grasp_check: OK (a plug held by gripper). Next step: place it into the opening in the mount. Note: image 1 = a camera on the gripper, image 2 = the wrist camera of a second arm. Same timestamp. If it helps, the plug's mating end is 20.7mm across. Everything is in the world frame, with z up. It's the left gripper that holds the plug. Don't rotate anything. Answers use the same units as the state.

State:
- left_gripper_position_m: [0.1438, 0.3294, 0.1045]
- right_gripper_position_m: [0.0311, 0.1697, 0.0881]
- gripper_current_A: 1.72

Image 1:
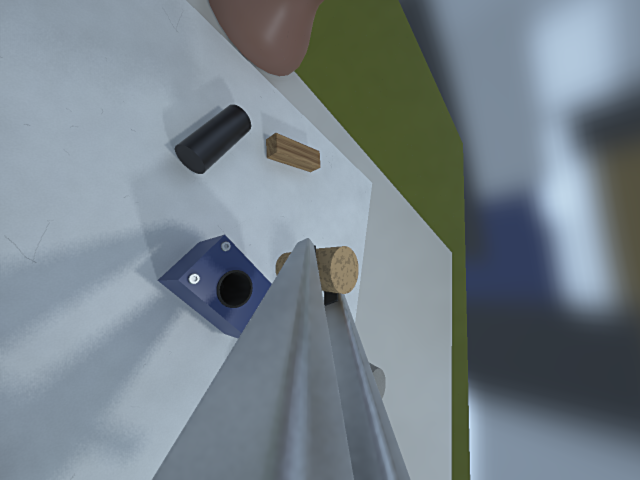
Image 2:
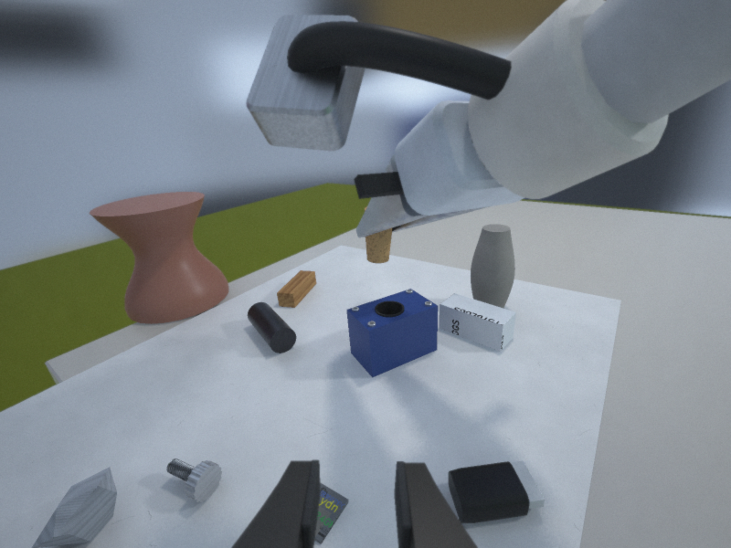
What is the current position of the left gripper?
[0.1438, 0.3294, 0.1045]
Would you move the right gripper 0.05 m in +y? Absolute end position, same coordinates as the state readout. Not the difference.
[0.0311, 0.2197, 0.0881]
